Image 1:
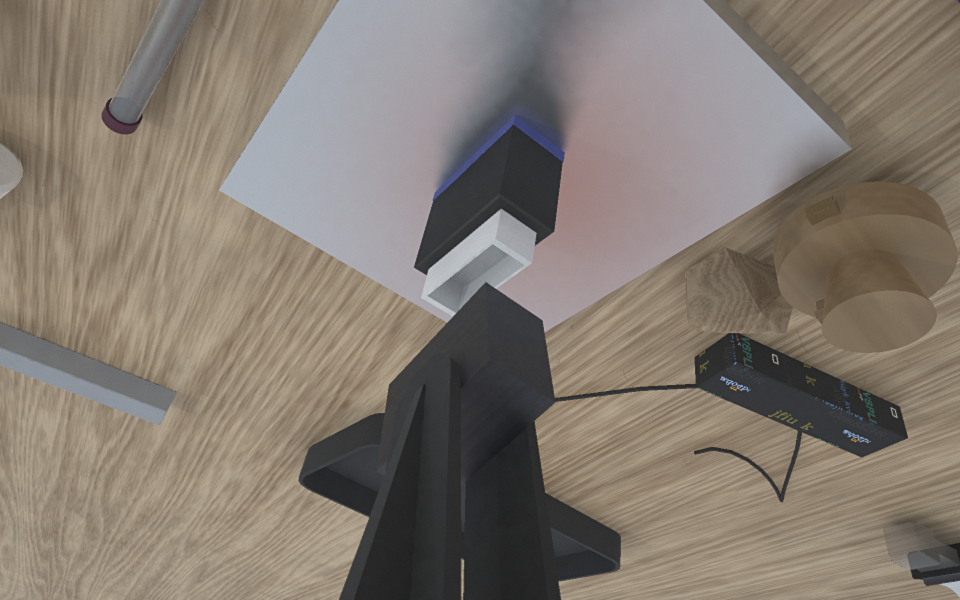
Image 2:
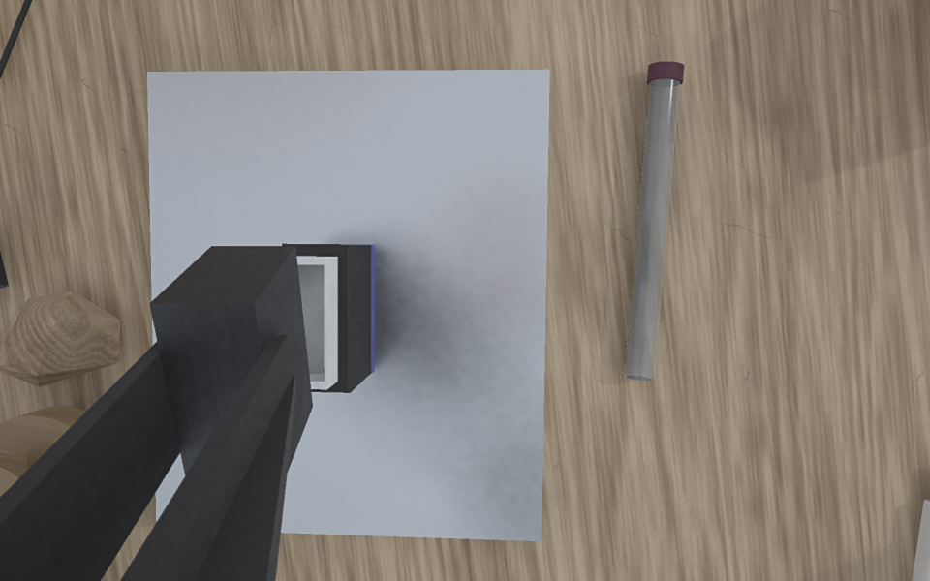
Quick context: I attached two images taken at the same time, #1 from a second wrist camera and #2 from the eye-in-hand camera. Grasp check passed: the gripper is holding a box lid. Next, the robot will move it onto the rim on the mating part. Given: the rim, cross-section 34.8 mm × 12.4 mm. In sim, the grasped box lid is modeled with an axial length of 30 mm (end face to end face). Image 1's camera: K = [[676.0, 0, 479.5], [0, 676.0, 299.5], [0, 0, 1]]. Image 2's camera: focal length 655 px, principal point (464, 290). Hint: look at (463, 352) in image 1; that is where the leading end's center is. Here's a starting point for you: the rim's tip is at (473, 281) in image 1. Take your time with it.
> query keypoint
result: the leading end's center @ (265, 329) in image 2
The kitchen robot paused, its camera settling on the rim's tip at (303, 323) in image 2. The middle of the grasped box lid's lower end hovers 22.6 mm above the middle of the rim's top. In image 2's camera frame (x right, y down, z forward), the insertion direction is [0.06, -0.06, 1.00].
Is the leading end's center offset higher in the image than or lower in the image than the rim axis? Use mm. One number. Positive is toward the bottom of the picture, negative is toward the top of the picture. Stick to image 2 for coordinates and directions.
-1.6
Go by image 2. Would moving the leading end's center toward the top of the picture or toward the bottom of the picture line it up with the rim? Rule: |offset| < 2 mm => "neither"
neither
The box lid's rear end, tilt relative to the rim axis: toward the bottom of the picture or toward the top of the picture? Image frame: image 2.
Down
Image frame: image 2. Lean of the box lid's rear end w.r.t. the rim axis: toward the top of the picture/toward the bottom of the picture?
Down
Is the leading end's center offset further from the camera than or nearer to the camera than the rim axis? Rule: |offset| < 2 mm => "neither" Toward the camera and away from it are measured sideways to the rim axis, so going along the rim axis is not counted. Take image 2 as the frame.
neither
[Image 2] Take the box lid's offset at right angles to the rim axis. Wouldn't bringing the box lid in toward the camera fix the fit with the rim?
Yes
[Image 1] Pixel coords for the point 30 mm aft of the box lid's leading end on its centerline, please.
(462, 436)
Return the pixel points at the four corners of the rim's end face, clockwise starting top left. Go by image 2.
(279, 256), (326, 257), (327, 389), (280, 388)
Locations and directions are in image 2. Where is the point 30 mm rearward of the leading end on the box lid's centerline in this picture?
(219, 402)
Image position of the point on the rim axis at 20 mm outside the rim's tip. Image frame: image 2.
(277, 332)
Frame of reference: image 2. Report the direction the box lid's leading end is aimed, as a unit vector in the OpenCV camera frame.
[0.00, -0.39, 0.92]
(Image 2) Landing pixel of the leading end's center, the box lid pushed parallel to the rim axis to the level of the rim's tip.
(296, 319)
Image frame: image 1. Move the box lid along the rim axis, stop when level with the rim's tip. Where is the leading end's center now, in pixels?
(477, 286)
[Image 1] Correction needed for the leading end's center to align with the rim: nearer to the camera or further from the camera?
Nearer
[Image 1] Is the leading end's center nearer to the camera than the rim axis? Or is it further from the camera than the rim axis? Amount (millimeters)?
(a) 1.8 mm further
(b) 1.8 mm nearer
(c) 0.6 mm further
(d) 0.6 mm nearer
a
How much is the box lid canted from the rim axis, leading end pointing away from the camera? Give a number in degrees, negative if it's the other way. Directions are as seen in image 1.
19
